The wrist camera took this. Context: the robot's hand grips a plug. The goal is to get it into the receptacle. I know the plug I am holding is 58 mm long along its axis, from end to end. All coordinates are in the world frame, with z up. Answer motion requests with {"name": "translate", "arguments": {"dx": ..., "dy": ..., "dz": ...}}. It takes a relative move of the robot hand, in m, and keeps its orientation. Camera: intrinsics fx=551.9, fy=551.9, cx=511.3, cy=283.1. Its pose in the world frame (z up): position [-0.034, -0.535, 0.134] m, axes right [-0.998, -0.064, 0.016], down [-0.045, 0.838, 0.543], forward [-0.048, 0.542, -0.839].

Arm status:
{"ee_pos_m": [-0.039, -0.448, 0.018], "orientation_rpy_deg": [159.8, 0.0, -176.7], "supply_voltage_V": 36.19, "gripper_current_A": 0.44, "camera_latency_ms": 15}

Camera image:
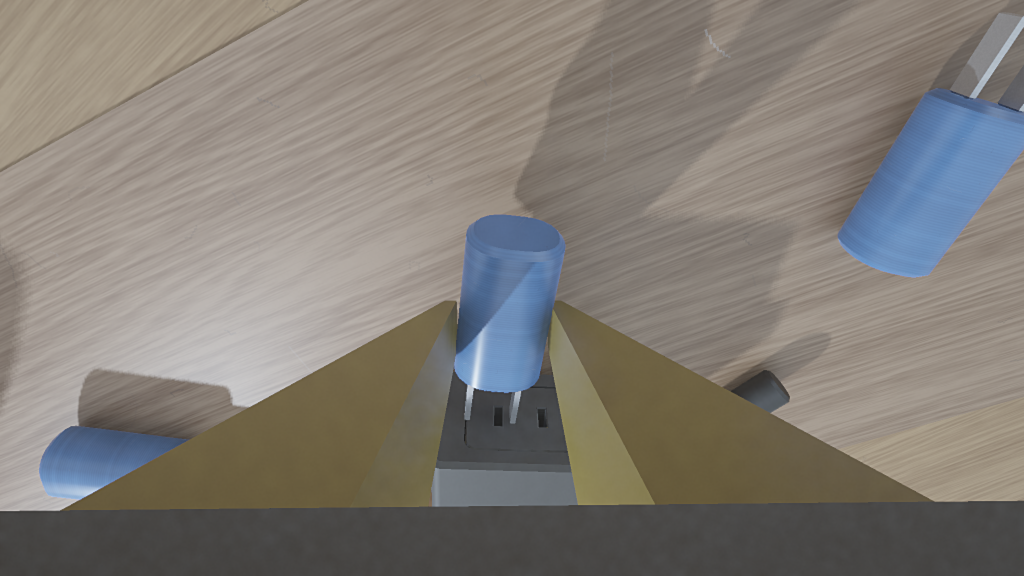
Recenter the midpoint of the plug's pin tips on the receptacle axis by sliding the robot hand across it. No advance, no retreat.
{"name": "translate", "arguments": {"dx": -0.009, "dy": 0.000, "dz": -0.002}}
